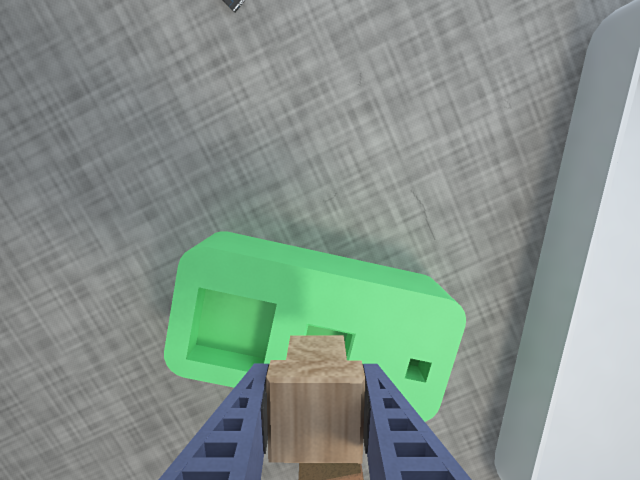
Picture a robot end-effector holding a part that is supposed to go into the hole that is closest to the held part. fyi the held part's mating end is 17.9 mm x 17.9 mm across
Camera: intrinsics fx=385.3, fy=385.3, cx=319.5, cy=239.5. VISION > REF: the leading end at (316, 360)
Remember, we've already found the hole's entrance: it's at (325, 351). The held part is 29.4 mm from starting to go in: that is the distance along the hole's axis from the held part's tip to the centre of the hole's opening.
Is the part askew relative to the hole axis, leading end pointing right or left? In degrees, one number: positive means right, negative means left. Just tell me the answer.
0.6

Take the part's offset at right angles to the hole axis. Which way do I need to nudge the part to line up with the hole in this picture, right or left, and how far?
Right, 3.4 mm

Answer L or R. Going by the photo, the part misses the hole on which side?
L

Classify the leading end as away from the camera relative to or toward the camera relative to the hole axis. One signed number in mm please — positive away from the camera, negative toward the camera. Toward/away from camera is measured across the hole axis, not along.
-11.9

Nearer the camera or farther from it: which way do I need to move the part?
Farther from it.

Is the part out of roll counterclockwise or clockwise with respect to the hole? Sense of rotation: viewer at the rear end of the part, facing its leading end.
counterclockwise

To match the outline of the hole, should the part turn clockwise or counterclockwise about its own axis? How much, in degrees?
12.4° clockwise

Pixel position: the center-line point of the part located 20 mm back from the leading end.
(316, 394)

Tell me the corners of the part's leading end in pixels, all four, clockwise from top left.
(290, 335), (343, 335), (342, 384), (290, 383)

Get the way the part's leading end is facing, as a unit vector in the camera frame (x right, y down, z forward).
[0.00, -0.20, 0.98]

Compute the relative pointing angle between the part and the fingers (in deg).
9.9

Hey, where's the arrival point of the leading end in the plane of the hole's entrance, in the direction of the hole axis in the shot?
(316, 325)
